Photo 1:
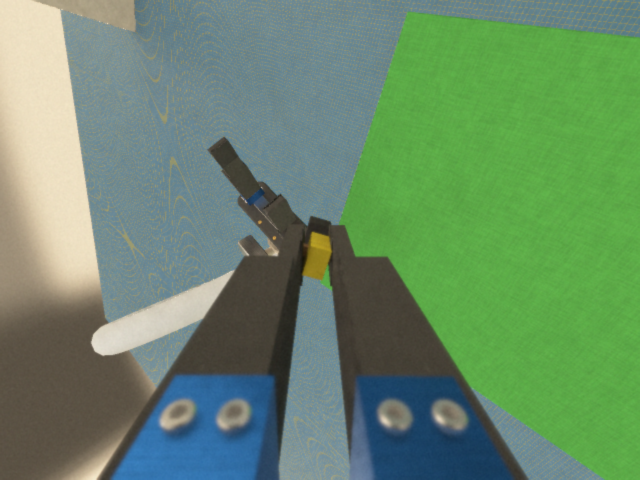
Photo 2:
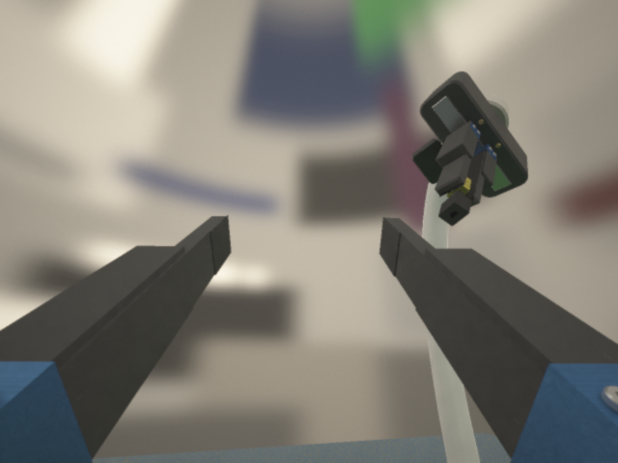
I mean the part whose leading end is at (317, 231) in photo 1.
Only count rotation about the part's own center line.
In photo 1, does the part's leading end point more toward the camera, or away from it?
away
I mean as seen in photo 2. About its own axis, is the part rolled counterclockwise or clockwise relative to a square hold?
counterclockwise
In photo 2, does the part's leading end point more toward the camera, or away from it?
toward
